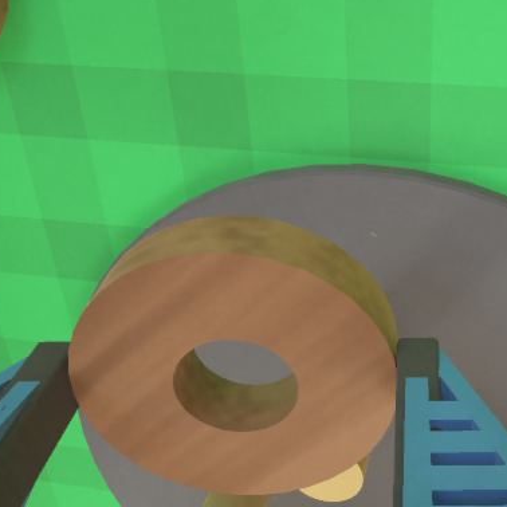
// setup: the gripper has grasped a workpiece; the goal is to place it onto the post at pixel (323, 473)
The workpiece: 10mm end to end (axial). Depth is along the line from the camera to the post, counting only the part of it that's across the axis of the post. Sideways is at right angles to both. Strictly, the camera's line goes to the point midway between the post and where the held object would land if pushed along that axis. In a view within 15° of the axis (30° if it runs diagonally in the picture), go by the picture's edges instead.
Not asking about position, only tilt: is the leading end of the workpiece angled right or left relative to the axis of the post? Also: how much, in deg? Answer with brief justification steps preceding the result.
Leading end at (249, 342)
10 mm back along its center line: (235, 390)
If it were straight, that would be at (223, 387)
The difference has a component of 12.7 px right
At about 7.0 px/mm, that's 12.7 / 7.0 = 1.8 mm
Its tail end leans asin(1.8 / 10) = 10° that way, so its leading end points left
So: left, 10°

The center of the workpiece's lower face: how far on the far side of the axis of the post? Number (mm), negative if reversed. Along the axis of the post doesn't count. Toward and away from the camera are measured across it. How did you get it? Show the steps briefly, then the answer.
Leading end at (249, 342), post at (323, 473)
Gap along the axis ≈ 10.0 mm
Pushed straight on, it lands at (271, 305)
Its miss has a component of 133.5 px closer to the camera
Scale that way ≈ 3.99 px/mm
Offset = 133.5 / 3.99 = 33.5 mm
So: -33.5
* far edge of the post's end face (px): (311, 497)
